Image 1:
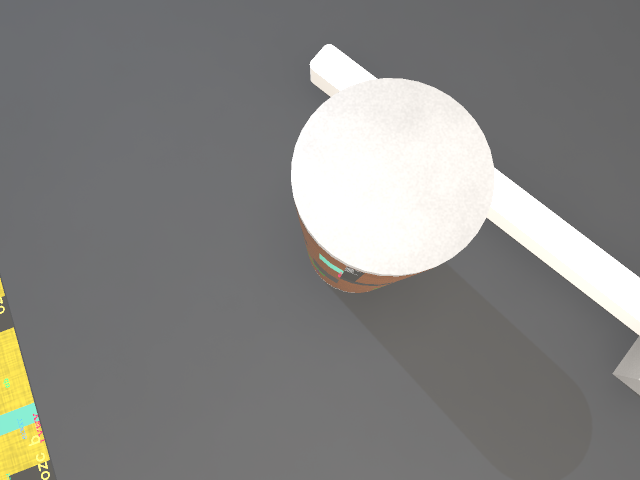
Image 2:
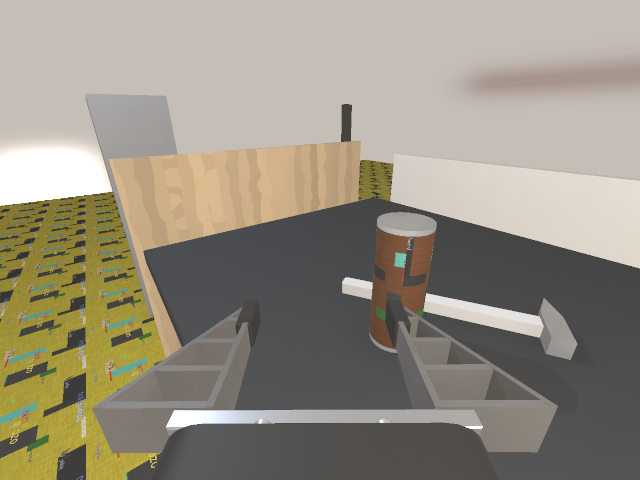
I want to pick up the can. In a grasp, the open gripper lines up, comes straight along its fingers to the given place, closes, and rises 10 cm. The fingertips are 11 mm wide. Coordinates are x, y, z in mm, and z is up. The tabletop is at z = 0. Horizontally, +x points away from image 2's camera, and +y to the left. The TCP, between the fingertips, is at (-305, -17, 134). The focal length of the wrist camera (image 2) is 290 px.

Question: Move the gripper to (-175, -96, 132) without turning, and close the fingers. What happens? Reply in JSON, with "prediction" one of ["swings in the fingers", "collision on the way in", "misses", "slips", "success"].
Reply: {"prediction": "success"}

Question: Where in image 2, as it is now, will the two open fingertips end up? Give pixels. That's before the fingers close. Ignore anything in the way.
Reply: (374, 224) and (443, 224)
